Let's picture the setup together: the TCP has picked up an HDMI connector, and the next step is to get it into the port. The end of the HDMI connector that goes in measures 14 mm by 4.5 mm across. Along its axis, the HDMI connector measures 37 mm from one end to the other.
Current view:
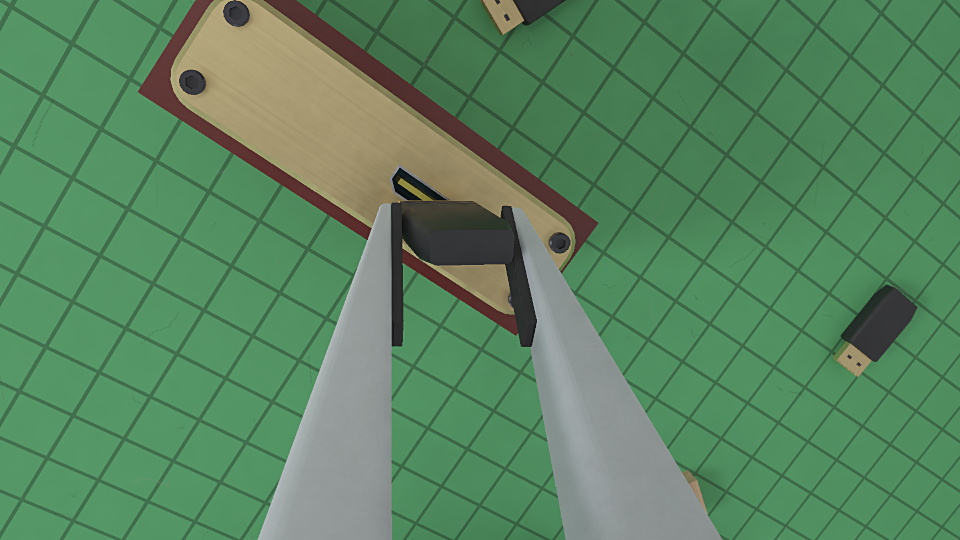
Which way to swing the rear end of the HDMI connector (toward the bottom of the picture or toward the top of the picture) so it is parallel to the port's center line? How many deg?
0°
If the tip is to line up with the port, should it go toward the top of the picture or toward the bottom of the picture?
Up
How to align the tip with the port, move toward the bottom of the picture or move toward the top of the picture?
Up
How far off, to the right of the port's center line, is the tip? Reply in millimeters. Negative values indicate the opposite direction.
1.7
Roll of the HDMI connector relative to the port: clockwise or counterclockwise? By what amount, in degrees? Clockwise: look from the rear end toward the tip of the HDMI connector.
Counterclockwise, 33°
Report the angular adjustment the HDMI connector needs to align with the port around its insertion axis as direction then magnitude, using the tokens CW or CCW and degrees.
CW 33
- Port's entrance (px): (419, 194)
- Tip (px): (428, 210)
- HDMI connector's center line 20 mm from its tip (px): (449, 228)
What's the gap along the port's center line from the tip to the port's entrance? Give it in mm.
Hard to tell from nearly end-on: about 0 to 13 mm. A side view would help.
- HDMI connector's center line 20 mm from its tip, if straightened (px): (439, 227)
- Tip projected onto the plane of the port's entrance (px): (427, 208)
